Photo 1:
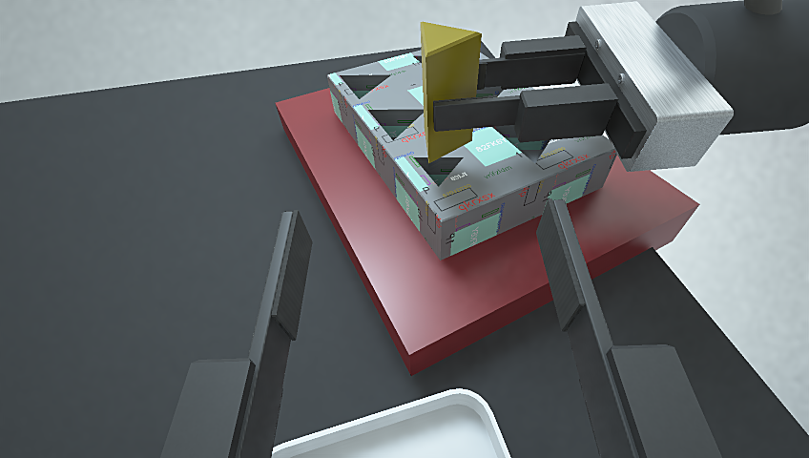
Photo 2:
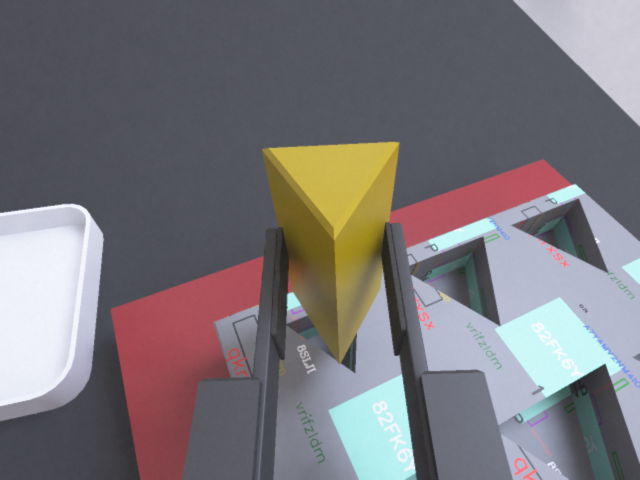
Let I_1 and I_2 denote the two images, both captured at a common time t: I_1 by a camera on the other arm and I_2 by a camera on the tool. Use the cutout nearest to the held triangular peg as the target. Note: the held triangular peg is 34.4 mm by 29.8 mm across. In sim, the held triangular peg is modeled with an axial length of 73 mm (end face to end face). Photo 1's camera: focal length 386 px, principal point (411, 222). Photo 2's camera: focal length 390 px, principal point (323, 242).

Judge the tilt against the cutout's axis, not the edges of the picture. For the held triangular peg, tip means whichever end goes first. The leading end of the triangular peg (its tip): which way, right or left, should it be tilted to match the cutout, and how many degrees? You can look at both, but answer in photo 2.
Left, 5.8°
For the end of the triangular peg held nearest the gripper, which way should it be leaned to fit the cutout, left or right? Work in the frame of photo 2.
right
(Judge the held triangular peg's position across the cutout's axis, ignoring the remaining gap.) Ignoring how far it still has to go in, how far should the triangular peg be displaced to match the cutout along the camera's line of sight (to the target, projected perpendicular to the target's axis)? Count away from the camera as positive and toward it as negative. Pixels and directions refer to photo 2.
+1.6 mm
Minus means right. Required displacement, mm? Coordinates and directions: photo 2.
0.7 mm
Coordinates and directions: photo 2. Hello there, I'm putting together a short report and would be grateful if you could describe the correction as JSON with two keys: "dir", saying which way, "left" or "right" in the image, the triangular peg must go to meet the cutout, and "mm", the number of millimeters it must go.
{"dir": "left", "mm": 0.7}
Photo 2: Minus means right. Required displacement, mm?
0.7 mm
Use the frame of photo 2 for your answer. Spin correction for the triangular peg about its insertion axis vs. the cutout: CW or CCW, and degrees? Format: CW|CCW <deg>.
CCW 24.1
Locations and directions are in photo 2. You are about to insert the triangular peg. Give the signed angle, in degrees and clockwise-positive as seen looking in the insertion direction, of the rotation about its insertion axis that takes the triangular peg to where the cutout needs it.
-24.1°
